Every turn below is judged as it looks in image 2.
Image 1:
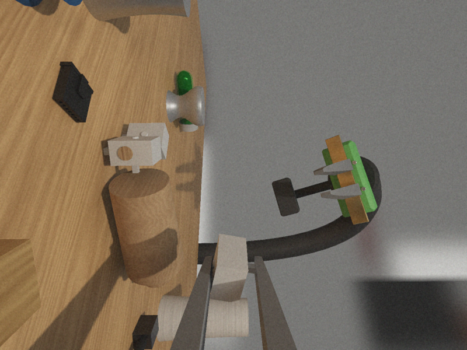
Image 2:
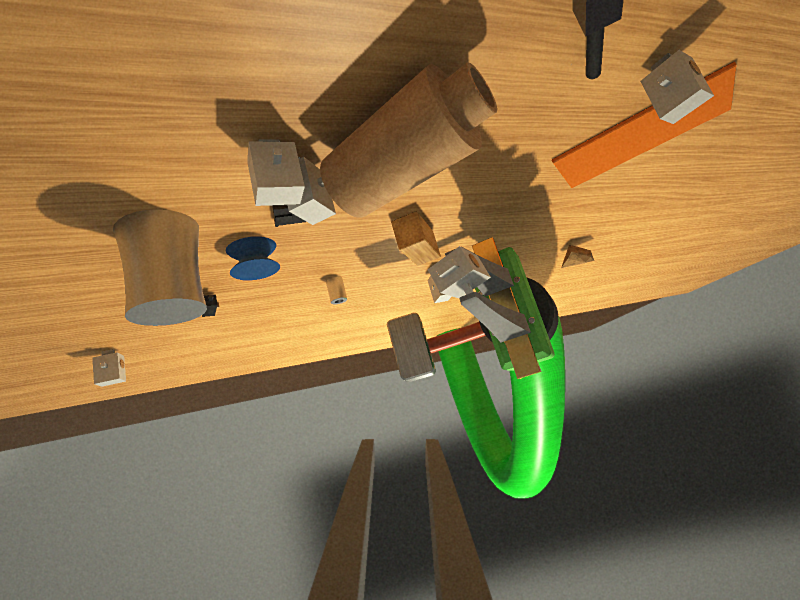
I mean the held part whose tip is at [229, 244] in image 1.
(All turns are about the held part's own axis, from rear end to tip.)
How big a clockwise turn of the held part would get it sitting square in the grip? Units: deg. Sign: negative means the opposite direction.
11.6
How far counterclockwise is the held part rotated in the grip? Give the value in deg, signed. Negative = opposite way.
11.6
